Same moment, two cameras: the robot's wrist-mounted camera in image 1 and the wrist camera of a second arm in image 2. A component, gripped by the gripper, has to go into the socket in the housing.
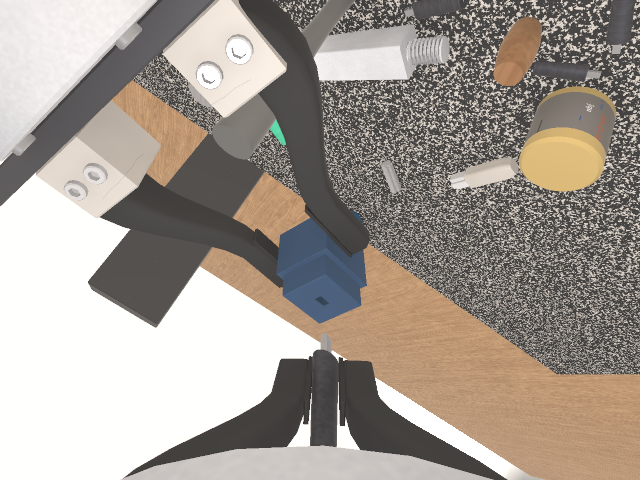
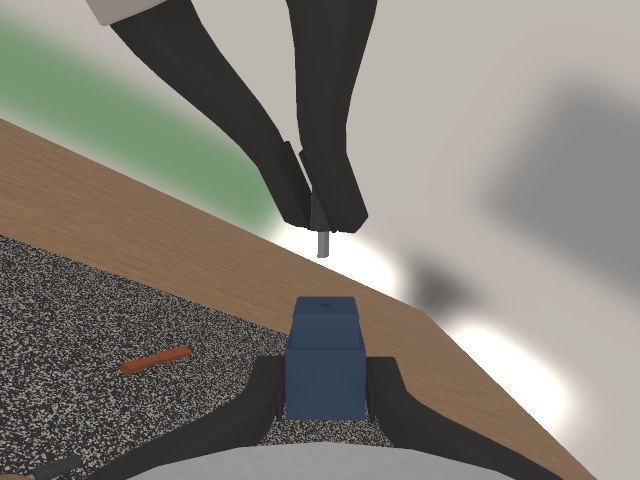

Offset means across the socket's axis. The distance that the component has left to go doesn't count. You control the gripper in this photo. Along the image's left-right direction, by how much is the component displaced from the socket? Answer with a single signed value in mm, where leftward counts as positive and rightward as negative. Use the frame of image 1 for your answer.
-1.0 mm
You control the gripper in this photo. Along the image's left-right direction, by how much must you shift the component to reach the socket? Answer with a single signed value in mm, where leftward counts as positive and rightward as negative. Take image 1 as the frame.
+1.0 mm
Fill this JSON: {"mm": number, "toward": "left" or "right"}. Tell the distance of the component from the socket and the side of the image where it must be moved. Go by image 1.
{"mm": 1.0, "toward": "left"}
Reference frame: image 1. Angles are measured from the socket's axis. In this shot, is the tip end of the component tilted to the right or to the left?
It's tilted to the right.
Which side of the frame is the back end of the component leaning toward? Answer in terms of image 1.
Left
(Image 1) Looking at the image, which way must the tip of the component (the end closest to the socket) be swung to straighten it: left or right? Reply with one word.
left
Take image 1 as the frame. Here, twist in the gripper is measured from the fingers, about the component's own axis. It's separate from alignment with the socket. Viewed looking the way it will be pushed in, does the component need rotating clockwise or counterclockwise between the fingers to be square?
clockwise
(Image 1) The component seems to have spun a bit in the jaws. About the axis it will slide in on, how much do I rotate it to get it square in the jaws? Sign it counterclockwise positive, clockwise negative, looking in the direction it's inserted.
-20°
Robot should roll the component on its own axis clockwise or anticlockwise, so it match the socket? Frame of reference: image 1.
anticlockwise
